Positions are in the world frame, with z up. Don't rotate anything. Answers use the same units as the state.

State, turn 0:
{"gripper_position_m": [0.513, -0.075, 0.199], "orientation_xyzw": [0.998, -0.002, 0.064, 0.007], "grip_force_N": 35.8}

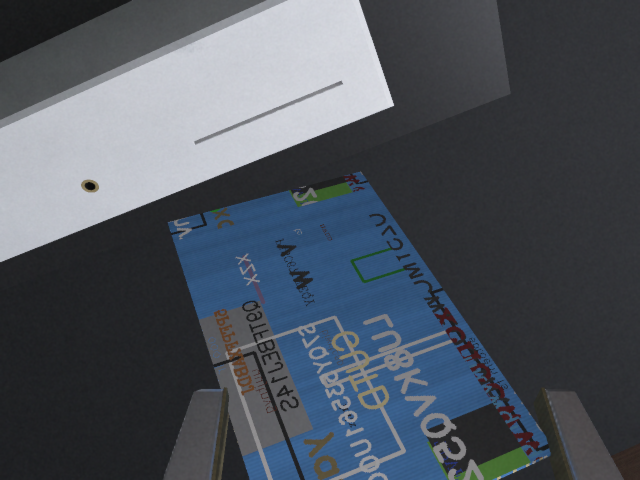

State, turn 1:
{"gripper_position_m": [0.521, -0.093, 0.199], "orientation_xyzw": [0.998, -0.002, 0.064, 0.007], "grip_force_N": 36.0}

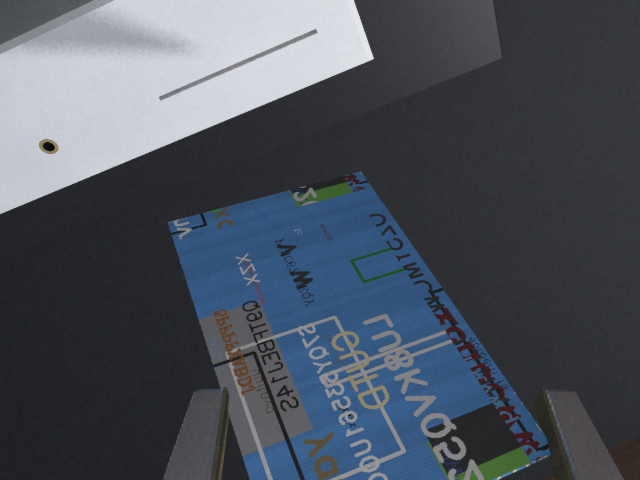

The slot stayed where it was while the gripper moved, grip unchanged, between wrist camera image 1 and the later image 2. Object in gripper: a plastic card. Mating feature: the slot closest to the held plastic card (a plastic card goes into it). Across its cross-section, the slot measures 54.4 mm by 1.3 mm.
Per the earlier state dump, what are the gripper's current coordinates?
[0.521, -0.093, 0.199]
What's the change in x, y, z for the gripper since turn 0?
[0.008, -0.018, 0.000]
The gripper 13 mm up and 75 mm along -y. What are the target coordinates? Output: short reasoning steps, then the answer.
Now at [0.521, -0.093, 0.199]
Move by [0.000, -0.075, 0.013]
x: 0.521 + 0.000 = 0.521
y: -0.093 - 0.075 = -0.168
z: 0.199 + 0.013 = 0.212
=> [0.521, -0.168, 0.212]
